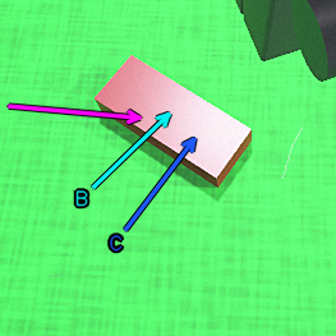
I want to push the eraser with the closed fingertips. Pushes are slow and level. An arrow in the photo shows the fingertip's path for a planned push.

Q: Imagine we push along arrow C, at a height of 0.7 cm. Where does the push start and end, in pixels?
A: From [126, 229] to [193, 139]

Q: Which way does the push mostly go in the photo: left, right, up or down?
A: up

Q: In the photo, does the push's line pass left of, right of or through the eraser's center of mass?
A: Right of it

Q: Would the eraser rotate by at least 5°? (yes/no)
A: yes
